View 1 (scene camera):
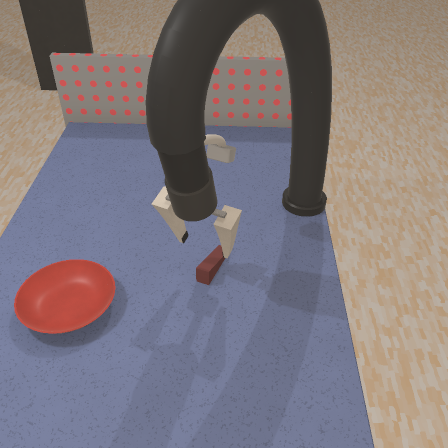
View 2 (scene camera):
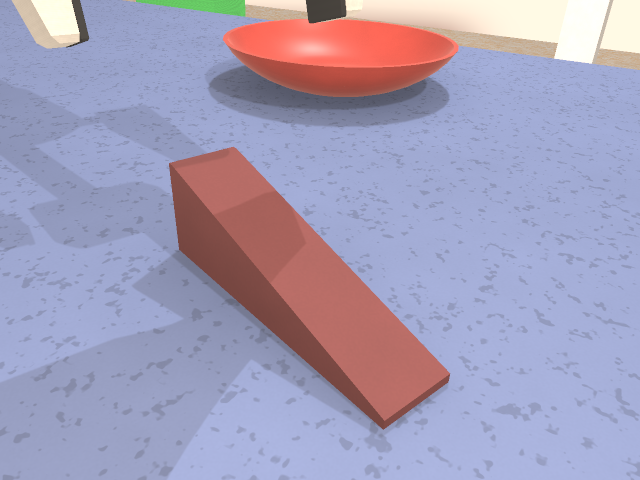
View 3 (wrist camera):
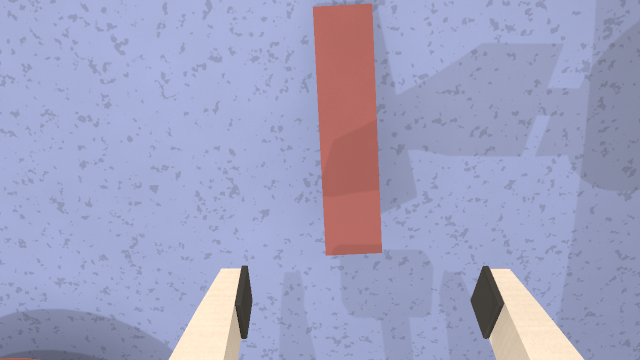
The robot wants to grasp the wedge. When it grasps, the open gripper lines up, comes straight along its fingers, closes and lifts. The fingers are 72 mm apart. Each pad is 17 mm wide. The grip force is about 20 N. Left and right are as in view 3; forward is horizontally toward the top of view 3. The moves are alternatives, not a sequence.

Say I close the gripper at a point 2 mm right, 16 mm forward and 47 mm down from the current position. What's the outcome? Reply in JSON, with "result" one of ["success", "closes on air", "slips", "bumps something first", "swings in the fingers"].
{"result": "success"}

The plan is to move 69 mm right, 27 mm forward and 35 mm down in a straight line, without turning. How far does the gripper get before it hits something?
All the way

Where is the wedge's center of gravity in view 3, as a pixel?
(348, 159)

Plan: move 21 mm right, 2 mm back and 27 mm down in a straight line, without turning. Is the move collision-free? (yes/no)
yes

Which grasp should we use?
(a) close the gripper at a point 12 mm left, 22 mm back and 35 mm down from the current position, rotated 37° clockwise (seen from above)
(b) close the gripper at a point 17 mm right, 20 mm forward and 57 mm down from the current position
(b)

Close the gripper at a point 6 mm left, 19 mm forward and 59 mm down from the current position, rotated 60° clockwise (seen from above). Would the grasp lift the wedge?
No.

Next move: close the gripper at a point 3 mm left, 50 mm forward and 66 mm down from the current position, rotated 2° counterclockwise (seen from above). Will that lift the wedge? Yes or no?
Yes

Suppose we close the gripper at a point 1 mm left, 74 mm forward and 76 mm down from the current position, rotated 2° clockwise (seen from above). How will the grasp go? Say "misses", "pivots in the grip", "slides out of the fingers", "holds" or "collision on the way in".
collision on the way in

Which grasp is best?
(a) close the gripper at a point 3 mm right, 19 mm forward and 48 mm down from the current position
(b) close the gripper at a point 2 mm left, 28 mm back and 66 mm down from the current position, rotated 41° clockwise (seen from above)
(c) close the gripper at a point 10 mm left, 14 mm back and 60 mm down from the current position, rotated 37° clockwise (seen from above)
(a)
